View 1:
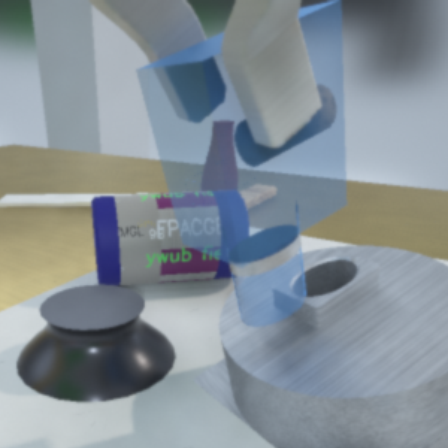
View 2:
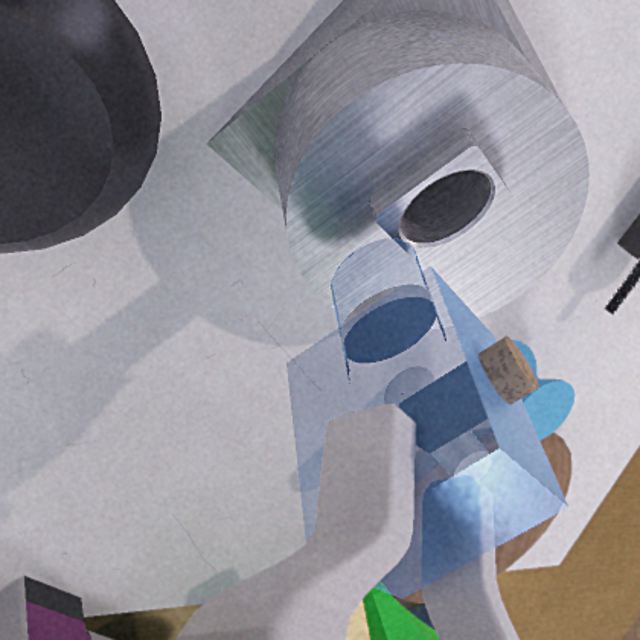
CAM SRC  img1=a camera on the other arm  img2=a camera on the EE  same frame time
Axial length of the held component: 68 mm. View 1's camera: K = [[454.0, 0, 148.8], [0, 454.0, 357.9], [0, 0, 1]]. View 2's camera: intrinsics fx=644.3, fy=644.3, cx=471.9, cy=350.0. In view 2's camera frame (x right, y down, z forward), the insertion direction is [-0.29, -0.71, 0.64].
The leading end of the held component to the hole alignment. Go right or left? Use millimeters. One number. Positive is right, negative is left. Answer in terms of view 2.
20.2
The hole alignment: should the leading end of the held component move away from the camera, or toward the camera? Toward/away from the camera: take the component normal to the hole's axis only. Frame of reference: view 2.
toward
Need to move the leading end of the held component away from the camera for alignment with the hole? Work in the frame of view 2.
no
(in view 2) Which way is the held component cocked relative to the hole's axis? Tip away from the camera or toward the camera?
away
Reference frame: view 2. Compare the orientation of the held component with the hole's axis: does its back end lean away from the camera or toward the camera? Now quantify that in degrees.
2° toward
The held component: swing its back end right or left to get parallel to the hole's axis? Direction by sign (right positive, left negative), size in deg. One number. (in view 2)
1
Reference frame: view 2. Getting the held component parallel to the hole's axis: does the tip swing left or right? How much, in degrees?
1° left
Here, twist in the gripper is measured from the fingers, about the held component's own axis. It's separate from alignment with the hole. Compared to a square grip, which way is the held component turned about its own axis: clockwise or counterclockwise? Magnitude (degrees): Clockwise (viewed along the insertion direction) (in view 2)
6° counterclockwise
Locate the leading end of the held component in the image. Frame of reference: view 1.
(273, 307)
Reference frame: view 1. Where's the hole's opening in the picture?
(324, 276)
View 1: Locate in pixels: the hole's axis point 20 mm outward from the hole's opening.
(323, 215)
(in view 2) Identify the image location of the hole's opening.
(446, 210)
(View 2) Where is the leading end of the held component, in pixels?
(372, 269)
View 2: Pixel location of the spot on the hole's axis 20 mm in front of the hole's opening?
(473, 267)
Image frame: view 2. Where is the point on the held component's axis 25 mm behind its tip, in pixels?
(393, 344)
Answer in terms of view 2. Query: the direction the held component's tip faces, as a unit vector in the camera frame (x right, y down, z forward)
[-0.27, -0.69, 0.67]
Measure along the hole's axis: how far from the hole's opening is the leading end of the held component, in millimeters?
1.2 mm
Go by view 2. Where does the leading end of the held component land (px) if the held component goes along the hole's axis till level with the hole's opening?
(371, 266)
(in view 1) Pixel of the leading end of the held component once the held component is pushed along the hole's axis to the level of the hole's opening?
(274, 310)
